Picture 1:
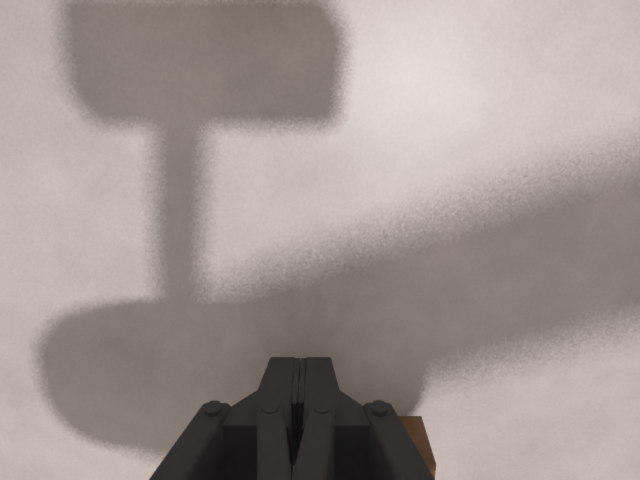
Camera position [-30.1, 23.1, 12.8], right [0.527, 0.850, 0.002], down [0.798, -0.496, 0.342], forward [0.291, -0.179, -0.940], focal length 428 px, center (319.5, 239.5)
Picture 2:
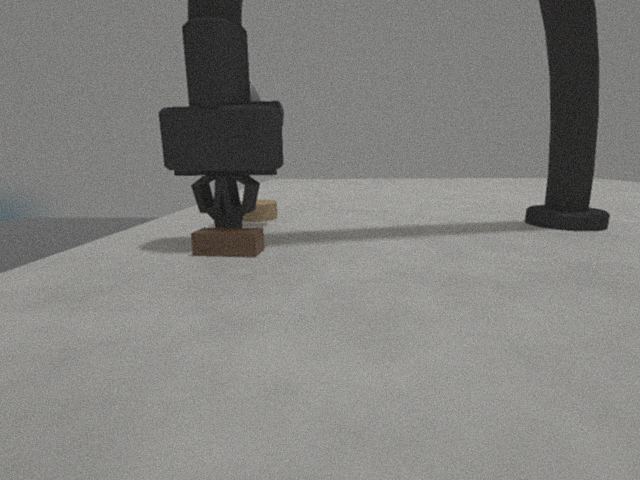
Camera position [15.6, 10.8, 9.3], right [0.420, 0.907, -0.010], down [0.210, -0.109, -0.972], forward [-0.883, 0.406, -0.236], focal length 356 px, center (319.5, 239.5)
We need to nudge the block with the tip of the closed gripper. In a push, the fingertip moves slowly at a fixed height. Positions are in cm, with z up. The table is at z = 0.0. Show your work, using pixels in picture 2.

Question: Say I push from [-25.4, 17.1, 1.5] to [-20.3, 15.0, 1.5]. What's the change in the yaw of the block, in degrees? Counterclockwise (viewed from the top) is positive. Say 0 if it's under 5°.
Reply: Center of mass: [228, 241]
Path: [220, 225] to [207, 236]
Looking along the push, its line passes 2.2 cm right of the center of mass.
Pushing on the right turns it counterclockwise.
Answer: 29
